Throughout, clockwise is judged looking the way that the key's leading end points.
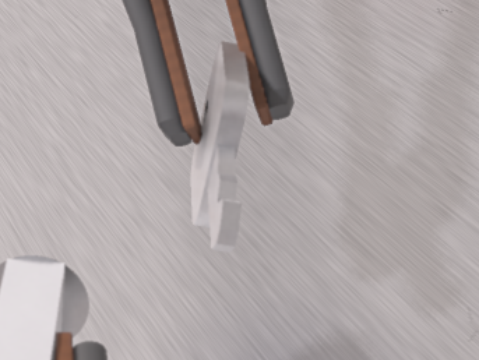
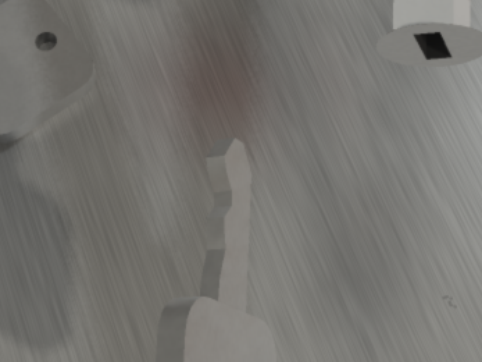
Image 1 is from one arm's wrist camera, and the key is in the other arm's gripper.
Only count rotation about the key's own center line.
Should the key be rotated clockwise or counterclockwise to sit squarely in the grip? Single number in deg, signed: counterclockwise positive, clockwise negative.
-27.5

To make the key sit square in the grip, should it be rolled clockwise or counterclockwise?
Clockwise
